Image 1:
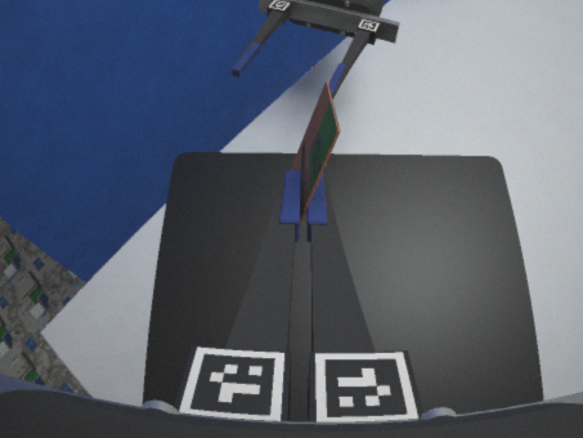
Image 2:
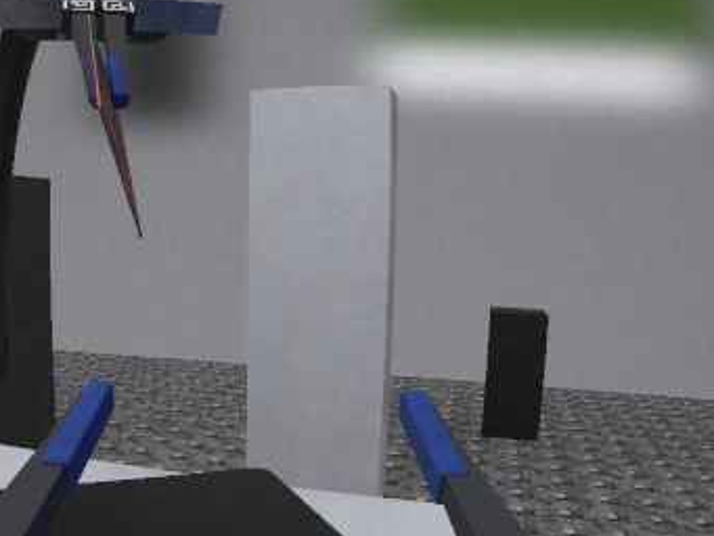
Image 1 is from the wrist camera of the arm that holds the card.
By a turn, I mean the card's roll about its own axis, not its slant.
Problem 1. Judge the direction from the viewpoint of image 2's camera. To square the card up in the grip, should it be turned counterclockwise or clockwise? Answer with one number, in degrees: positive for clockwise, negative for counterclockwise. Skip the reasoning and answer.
20
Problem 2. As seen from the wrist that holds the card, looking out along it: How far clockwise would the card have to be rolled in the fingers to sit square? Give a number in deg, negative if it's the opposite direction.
-20
